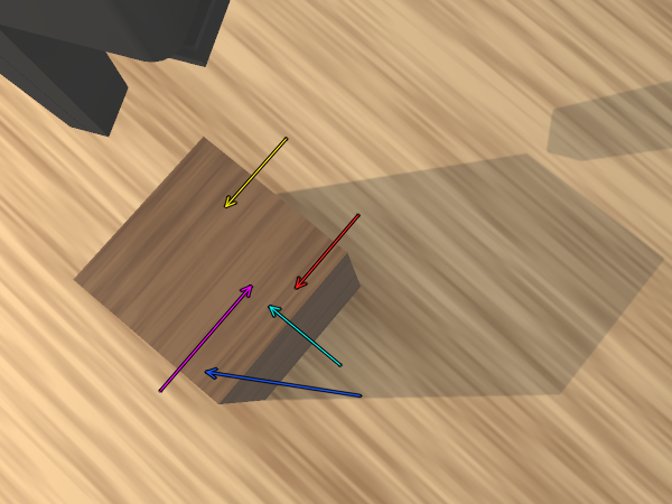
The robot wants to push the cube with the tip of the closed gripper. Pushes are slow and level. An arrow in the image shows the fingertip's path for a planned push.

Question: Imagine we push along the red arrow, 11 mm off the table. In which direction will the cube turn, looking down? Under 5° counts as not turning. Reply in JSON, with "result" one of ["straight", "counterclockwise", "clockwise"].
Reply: {"result": "clockwise"}
